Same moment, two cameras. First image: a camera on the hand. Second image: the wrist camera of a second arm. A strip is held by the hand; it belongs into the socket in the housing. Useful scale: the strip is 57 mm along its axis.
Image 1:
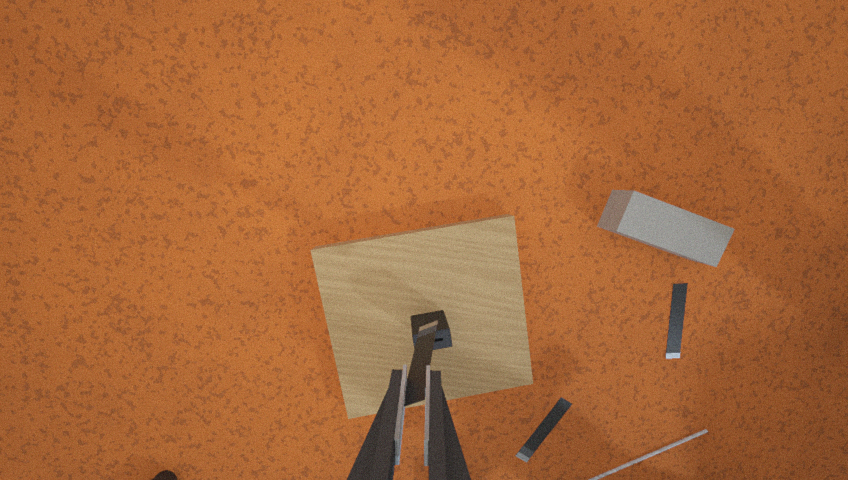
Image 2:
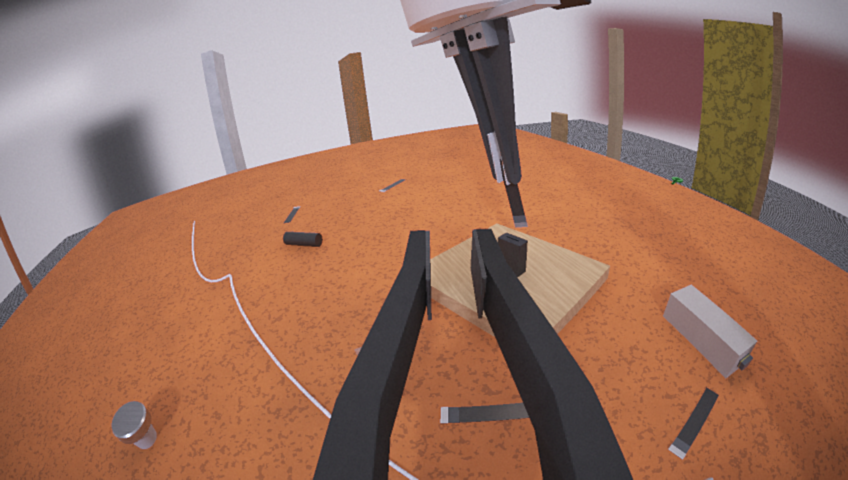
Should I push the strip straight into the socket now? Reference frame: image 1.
Not yet. Tilt the strip's tail end 12.5° right and 6.4° to the near side, pivoting on its leading end. Turn it 18.2° clockwise, as seen from its tail end. Move the strip 12.5 mm to the far side. Then guide it straight in.
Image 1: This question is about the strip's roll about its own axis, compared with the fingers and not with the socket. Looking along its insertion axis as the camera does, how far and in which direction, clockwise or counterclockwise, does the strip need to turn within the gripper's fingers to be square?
It needs to turn 28.1° clockwise in the fingers.
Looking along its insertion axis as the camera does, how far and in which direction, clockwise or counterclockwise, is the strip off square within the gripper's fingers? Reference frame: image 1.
It's 28.1° counterclockwise off square in the fingers.
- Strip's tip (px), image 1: (428,324)
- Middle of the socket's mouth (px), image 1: (432,341)
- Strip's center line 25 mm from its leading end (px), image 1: (422,352)
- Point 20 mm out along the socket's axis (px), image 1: (436,359)
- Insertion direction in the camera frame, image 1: [-0.07, -0.17, 0.98]
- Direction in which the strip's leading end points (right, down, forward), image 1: [0.12, -0.31, 0.94]
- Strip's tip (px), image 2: (521,227)
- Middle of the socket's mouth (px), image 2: (512,238)
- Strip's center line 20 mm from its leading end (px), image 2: (515,204)
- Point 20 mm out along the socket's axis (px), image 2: (513,214)
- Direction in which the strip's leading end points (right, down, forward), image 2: [0.32, 0.87, 0.37]
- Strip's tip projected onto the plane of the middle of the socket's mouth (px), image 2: (521,232)
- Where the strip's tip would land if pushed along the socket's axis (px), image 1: (427,320)
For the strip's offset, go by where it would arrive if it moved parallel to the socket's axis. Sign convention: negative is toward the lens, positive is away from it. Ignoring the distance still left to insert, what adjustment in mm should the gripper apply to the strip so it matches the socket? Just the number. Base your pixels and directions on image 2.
-10.6
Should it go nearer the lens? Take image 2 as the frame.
Yes
